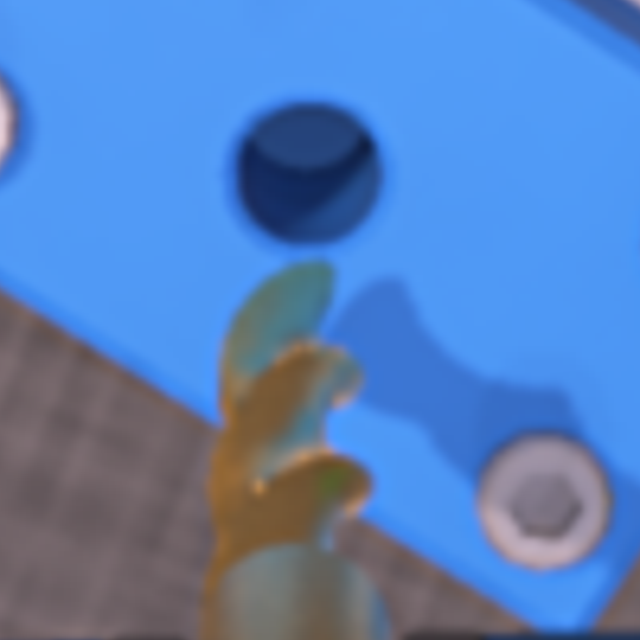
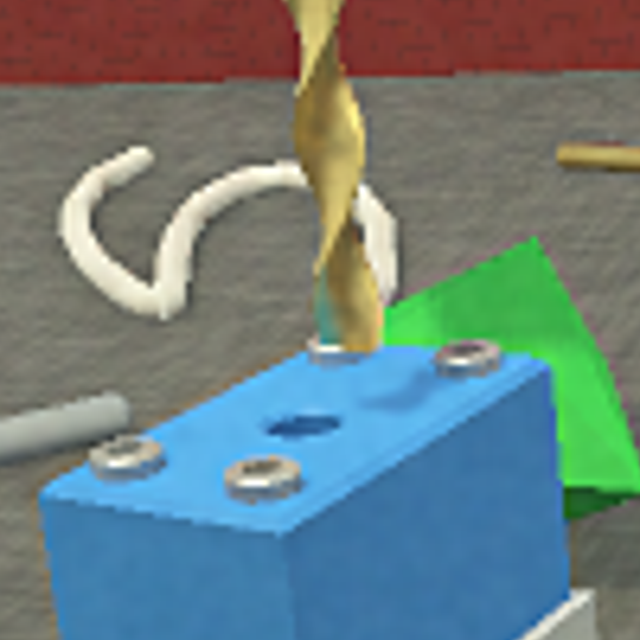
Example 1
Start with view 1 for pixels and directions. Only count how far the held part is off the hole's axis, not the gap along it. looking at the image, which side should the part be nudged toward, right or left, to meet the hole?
right
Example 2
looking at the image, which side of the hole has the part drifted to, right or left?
left
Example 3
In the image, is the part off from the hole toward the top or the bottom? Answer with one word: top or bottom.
bottom
